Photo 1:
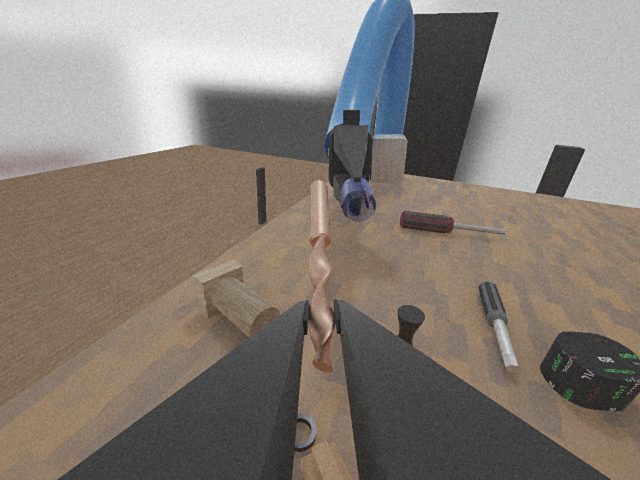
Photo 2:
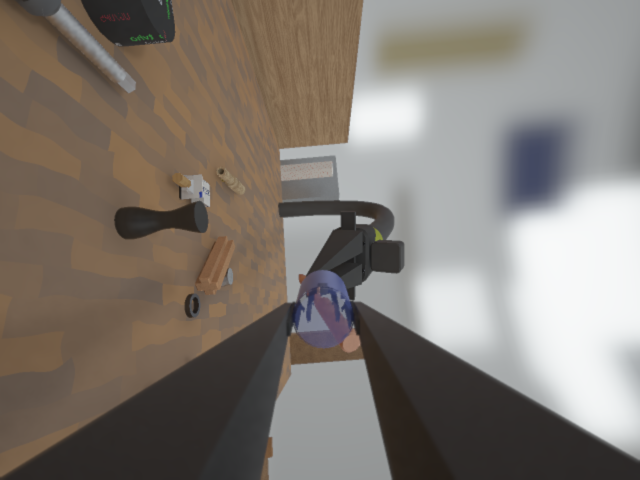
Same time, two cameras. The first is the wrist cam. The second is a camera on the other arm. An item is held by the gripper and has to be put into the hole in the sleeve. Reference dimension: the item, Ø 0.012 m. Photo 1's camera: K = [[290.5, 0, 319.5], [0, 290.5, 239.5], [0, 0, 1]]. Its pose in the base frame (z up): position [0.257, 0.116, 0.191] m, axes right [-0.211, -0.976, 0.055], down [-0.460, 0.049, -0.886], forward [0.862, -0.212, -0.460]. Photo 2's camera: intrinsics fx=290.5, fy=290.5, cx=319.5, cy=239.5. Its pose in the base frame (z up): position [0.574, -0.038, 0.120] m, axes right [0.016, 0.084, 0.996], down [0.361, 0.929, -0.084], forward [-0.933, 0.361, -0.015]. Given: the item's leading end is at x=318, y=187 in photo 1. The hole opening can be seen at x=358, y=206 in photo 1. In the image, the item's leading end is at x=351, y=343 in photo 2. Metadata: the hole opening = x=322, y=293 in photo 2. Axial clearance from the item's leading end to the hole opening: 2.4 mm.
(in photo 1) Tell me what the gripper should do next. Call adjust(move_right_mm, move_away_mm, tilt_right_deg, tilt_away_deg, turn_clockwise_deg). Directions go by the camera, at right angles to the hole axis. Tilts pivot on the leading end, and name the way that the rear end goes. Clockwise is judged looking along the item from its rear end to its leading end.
adjust(28.0, 16.2, -3, -15, 0)

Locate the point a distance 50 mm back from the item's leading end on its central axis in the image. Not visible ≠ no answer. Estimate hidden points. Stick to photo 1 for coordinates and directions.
x=319, y=234

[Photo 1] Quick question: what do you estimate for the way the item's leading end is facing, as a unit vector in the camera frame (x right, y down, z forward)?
[-0.02, -0.67, 0.74]

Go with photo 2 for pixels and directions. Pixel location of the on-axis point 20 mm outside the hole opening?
x=322, y=283

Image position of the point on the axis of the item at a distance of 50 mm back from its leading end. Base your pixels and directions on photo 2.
x=325, y=307

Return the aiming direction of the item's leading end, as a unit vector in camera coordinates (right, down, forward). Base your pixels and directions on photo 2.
[0.26, 0.16, -0.95]

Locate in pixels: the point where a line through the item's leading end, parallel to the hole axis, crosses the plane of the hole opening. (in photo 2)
x=351, y=345

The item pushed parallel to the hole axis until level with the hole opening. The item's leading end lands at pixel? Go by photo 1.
x=319, y=186

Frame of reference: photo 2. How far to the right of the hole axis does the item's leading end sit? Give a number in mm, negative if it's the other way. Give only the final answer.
+11.2

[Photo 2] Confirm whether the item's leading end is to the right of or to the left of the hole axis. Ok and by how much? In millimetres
Right, 11.2 mm
